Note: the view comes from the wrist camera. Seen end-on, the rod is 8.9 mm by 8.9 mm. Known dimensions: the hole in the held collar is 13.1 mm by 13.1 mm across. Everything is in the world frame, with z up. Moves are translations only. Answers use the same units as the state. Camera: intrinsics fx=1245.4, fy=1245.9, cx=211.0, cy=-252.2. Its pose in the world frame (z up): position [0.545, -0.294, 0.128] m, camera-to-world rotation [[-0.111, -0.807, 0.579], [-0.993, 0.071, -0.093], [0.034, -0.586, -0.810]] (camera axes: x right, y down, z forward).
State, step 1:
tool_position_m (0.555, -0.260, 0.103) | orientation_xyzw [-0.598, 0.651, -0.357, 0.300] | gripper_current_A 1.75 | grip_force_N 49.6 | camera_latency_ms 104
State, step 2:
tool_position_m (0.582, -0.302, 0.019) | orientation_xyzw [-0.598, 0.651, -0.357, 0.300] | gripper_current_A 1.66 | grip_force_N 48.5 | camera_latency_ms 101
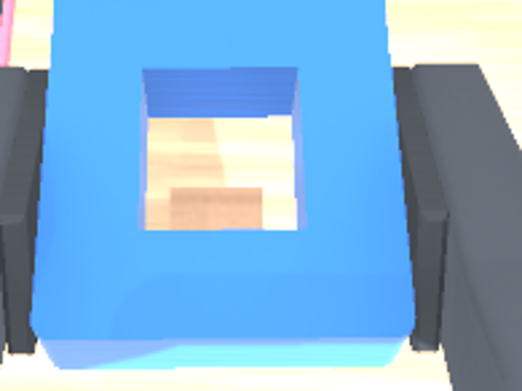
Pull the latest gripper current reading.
1.66 A
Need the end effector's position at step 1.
(0.555, -0.260, 0.103)
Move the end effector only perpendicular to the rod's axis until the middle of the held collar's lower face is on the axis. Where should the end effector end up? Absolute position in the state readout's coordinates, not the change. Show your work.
Now at (0.582, -0.302, 0.019)
Move by (-0.001, 0.000, 0.000)
x: 0.582 - 0.001 = 0.581
y: -0.302 + 0.000 = -0.302
z: 0.019 + 0.000 = 0.019
Answer: (0.581, -0.302, 0.019)
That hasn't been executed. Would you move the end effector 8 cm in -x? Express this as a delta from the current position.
(-0.080, 0.000, 0.000)
